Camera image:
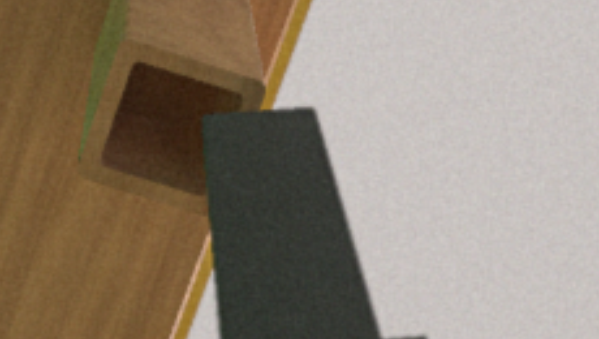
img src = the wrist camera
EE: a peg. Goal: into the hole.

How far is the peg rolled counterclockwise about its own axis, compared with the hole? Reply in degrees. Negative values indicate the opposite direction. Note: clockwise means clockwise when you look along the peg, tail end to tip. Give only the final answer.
23

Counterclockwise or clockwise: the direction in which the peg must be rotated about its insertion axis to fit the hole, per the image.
clockwise

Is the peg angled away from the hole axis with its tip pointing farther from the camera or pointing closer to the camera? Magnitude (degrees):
0°

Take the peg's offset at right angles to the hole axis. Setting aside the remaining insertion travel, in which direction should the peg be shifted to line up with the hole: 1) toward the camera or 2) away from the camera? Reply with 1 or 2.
1

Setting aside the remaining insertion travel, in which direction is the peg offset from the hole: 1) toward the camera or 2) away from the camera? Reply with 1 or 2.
2
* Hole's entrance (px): (171, 130)
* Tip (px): (262, 164)
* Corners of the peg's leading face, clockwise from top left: (200, 115), (316, 105), (322, 213), (209, 222)
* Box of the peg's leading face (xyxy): [200, 105, 322, 222]
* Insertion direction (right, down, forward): [-0.05, -0.27, 0.96]
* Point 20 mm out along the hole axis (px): (171, 190)
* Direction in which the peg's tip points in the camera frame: [-0.06, -0.27, 0.96]
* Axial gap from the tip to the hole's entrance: 5.6 mm
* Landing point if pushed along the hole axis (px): (259, 148)
